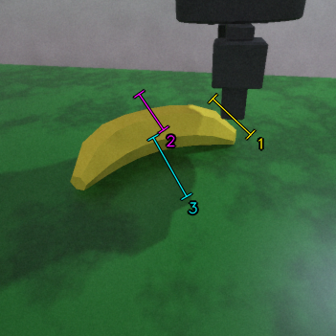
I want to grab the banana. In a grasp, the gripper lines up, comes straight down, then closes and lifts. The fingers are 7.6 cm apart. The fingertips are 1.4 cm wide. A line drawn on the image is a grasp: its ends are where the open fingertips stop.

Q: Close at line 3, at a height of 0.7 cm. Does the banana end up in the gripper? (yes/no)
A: no
